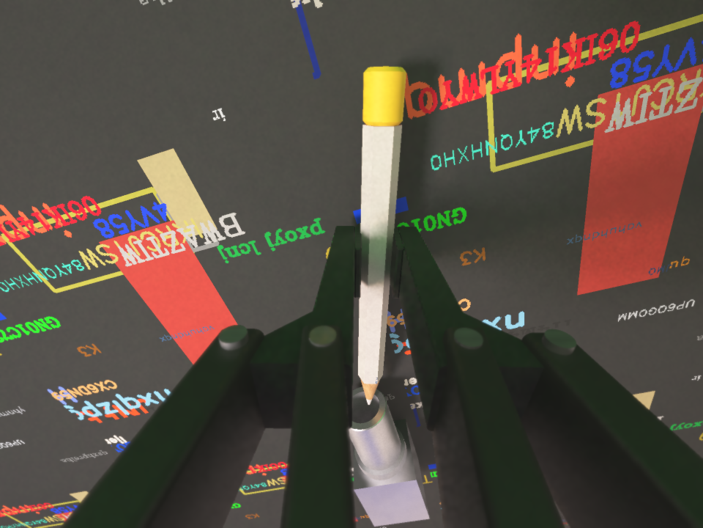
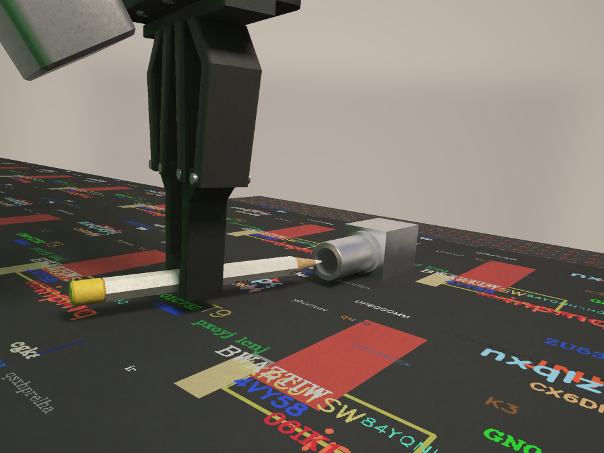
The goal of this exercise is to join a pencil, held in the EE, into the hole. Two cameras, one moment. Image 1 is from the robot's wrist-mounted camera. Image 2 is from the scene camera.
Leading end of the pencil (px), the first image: [368, 403]
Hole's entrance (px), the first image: [362, 406]
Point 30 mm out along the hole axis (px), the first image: [343, 361]
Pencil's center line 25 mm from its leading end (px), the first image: [370, 364]
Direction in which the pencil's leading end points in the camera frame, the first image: [0.00, 0.87, 0.49]
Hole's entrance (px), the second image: [326, 261]
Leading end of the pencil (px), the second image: [321, 261]
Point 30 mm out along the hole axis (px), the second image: [290, 271]
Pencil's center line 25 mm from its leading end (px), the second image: [283, 266]
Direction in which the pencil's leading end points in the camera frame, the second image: [0.83, -0.06, 0.56]
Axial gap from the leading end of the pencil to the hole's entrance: 0.3 mm
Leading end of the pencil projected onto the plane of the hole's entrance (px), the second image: [321, 261]
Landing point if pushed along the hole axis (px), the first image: [369, 404]

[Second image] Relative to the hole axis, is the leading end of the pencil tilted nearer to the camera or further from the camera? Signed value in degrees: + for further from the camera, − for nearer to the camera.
-14.8

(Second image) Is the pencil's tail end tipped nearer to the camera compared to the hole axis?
No

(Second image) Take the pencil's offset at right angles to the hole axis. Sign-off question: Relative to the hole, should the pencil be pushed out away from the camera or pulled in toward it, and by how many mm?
In toward the camera, 3.0 mm
